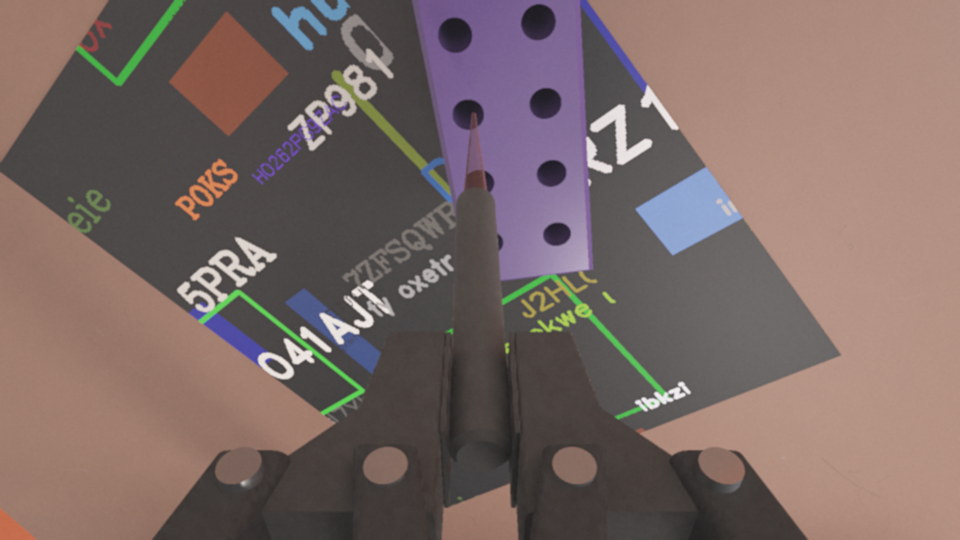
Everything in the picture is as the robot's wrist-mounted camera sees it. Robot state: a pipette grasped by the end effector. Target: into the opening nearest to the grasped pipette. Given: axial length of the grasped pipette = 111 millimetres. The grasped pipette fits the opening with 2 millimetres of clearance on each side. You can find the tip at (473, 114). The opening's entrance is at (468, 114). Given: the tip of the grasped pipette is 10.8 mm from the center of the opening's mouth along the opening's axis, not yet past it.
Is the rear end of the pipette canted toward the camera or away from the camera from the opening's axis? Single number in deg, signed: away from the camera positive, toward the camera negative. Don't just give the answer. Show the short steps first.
Tip at (473, 114)
50 mm back along its center line: (475, 207)
If it were straight, that would be at (473, 207)
The difference has a component of 0.0 px away from the camera
At about 4.27 px/mm, that's 0.0 / 4.27 = 0.0 mm
Its rear end leans asin(0.0 / 50) = 0° that way
Final answer: 0
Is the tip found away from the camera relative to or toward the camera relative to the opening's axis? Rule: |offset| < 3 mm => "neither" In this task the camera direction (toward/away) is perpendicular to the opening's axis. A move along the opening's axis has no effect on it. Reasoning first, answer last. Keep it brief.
Tip at (473, 114), opening at (468, 114)
Gap along the axis ≈ 10.8 mm
Pushed straight in, it lands at (473, 99)
Its miss has a component of 15.1 px toward the camera
Scale that way ≈ 3.37 px/mm
Offset = 15.1 / 3.37 = 4.5 mm
Final answer: toward
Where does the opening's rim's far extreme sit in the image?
(468, 129)
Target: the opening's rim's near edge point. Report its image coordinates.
(468, 99)
